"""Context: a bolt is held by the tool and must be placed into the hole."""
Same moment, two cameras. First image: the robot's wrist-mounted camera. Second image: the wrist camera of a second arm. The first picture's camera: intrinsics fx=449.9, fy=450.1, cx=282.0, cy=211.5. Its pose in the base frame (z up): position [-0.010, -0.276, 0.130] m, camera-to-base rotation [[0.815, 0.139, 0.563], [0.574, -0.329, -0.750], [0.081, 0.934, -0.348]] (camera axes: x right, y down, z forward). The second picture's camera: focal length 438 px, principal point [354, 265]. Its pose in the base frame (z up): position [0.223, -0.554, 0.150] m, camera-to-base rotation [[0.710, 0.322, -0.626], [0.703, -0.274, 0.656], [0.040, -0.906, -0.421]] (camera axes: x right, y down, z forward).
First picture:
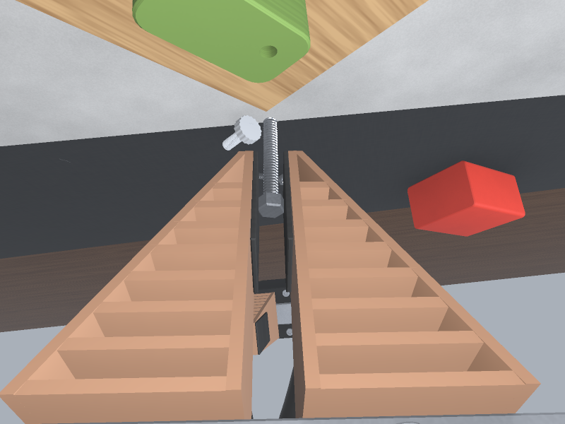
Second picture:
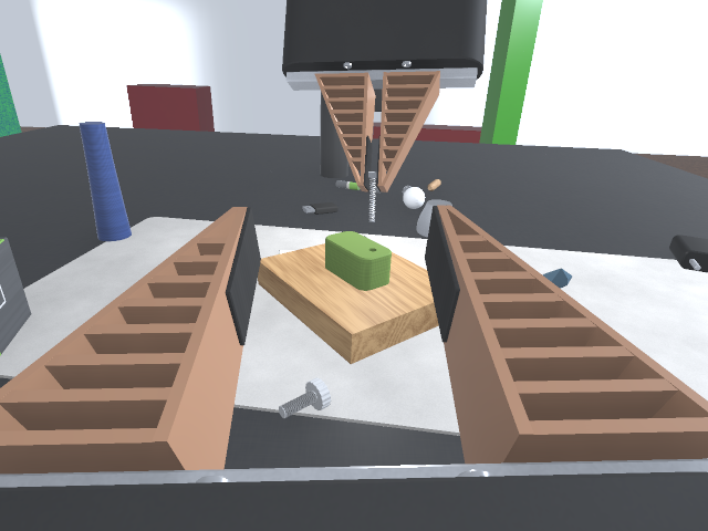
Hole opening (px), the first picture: [268, 51]
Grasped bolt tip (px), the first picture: [270, 121]
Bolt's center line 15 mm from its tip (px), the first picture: [270, 163]
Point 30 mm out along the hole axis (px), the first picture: [276, 143]
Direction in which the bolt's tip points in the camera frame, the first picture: [-0.02, -0.85, 0.53]
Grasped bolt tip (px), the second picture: [371, 221]
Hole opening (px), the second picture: [372, 249]
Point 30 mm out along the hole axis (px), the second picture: [375, 204]
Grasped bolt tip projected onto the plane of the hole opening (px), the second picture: [370, 252]
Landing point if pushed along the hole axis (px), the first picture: [265, 62]
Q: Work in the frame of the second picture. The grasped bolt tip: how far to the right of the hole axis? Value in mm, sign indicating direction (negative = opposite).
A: -1.5
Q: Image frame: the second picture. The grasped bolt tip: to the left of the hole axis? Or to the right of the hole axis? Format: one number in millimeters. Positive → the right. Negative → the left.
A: -1.5
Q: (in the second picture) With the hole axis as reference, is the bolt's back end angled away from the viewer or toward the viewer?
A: Away
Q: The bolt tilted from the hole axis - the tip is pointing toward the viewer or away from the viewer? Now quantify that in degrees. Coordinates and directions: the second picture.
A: Toward, 12°
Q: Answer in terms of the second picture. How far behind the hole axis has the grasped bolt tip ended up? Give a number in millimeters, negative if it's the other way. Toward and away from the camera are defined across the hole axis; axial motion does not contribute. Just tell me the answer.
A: -4.4
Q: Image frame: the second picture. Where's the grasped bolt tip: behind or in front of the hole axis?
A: In front
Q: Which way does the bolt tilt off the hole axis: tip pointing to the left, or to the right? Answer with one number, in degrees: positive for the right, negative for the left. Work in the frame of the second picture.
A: +2
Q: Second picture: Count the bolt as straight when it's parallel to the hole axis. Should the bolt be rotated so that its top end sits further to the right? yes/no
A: yes
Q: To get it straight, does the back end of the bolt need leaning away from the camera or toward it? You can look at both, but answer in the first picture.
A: Away from the camera
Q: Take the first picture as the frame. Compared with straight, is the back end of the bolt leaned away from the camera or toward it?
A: Toward the camera
